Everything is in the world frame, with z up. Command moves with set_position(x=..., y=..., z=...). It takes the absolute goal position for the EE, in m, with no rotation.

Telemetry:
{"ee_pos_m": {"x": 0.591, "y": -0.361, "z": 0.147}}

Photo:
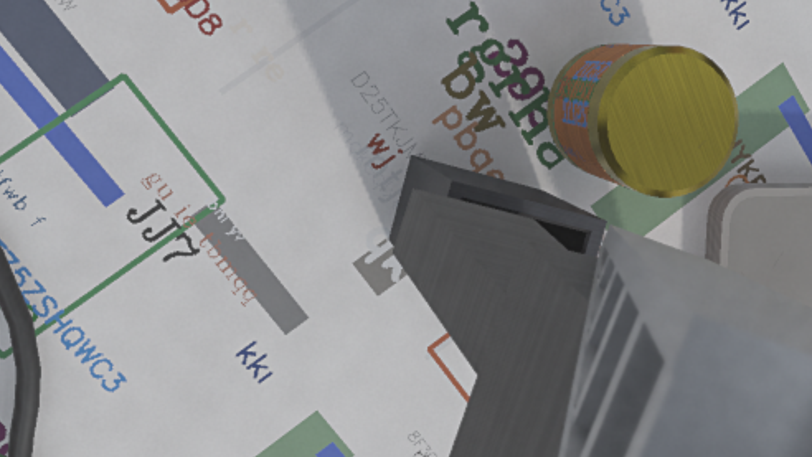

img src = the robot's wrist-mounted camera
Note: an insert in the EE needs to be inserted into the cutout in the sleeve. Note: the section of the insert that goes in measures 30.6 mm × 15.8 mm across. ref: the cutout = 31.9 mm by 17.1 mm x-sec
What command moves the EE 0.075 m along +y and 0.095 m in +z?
set_position(x=0.591, y=-0.286, z=0.242)
